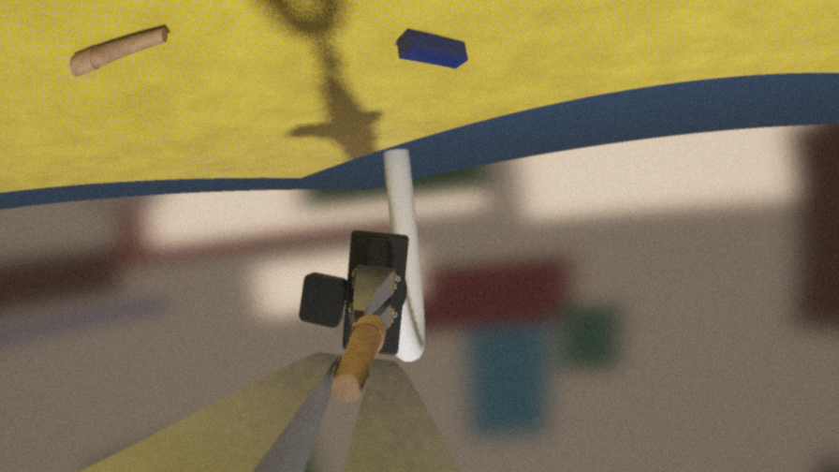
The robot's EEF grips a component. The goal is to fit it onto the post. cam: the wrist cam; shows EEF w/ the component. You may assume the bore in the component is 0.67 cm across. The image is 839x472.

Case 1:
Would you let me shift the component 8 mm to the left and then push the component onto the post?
Yes. It's already straight, so go ahead.

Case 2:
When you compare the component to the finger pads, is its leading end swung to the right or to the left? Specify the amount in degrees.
1 deg right

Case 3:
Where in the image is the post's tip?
[356, 327]

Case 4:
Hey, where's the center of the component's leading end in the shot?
[370, 329]

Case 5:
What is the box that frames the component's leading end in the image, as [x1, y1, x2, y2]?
[355, 314, 385, 343]

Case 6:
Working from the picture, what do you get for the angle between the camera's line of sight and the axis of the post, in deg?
15

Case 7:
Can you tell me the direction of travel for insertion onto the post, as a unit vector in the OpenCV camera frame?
[-0.03, 0.01, 1.00]

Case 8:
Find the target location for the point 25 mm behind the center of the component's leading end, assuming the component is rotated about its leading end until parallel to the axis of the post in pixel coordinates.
[366, 341]

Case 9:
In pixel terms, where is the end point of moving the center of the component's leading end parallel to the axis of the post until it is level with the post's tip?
[370, 329]
